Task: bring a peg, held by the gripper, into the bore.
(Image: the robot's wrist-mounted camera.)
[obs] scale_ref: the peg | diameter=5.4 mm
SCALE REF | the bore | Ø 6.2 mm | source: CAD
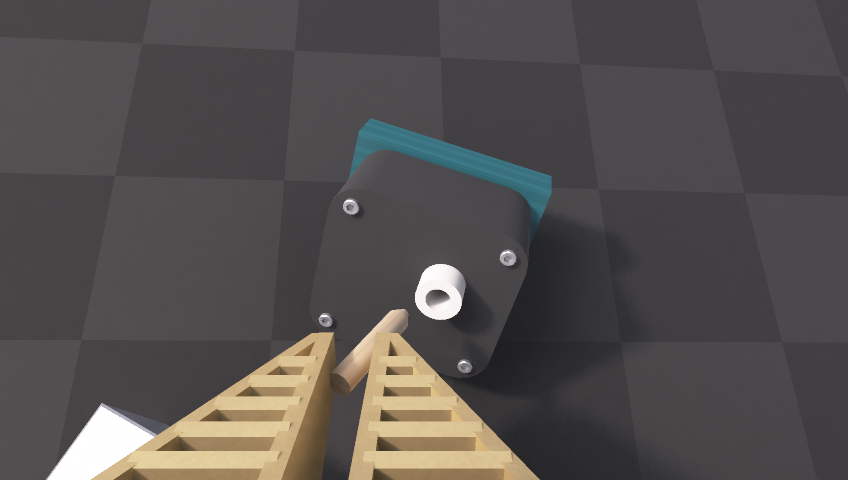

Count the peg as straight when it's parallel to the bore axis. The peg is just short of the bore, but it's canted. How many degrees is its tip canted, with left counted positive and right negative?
-15.3°
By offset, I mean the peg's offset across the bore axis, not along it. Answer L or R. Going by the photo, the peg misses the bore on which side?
L
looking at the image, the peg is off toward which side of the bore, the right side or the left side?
the left side
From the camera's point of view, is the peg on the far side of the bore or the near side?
The far side
